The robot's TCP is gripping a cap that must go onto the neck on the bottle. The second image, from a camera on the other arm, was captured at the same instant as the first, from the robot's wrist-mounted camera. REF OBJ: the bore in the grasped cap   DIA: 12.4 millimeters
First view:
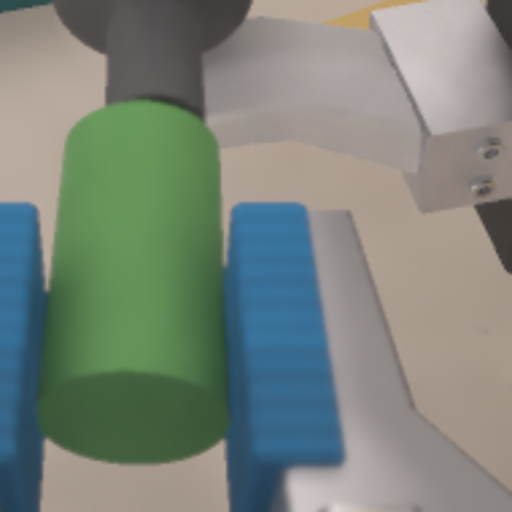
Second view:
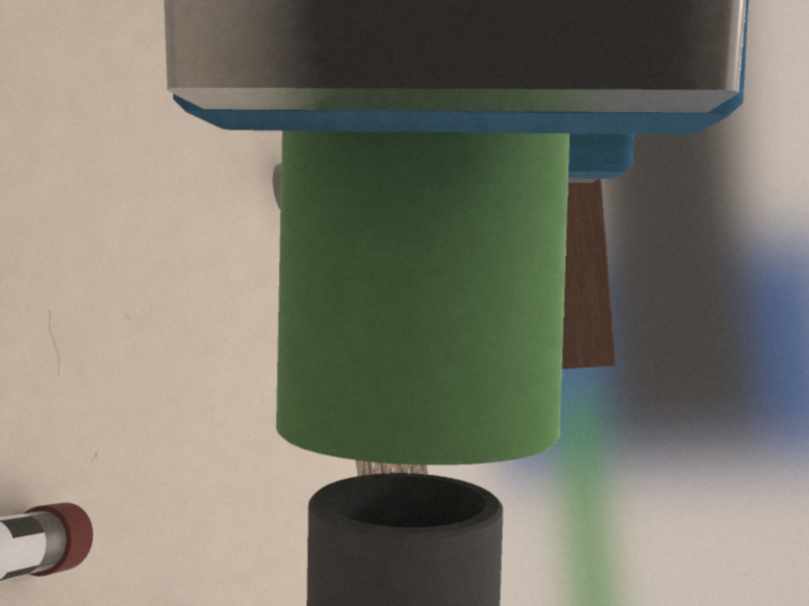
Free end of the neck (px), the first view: (155, 129)
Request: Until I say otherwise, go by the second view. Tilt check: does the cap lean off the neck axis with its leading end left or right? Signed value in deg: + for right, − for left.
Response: 0
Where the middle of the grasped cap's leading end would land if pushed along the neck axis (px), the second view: (415, 491)
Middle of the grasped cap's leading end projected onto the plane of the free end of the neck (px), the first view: (141, 126)
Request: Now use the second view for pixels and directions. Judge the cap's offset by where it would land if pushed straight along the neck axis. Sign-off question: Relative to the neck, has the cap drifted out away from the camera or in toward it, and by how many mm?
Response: Out away from the camera, 2 mm
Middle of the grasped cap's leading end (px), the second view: (417, 432)
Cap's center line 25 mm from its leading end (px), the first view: (133, 371)
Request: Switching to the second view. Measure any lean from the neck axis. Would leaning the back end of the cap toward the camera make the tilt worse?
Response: No
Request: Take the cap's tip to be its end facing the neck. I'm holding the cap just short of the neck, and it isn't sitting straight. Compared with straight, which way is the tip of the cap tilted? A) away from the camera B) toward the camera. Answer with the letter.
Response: B
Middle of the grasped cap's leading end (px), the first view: (141, 152)
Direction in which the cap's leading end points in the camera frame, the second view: [-0.03, 1.00, 0.04]
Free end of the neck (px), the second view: (405, 499)
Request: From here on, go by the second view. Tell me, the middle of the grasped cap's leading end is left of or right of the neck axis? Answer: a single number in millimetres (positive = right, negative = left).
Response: 1
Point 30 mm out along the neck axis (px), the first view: (161, 389)
